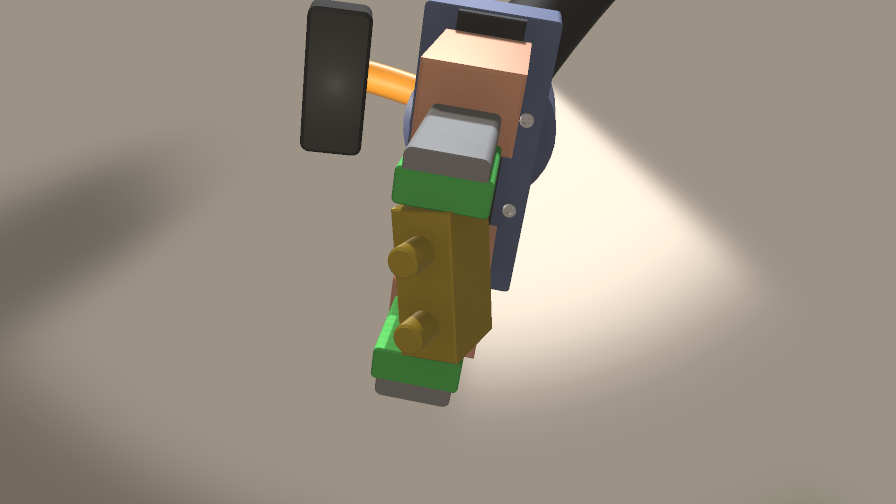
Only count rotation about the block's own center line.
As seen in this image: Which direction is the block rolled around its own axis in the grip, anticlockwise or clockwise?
anticlockwise
